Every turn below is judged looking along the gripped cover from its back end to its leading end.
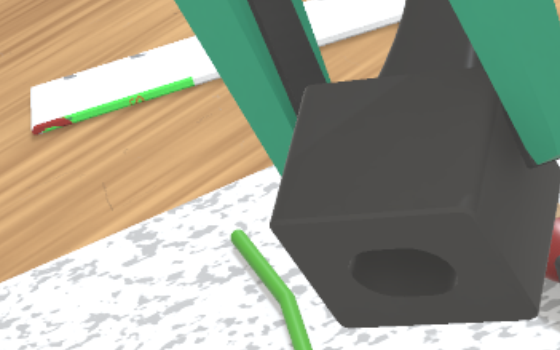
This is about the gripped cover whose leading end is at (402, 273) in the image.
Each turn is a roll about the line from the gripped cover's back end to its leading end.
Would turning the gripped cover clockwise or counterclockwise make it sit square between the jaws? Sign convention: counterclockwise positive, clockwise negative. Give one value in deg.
-28
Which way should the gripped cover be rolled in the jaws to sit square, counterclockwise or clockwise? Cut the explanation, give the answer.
clockwise
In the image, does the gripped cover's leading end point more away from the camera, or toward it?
toward
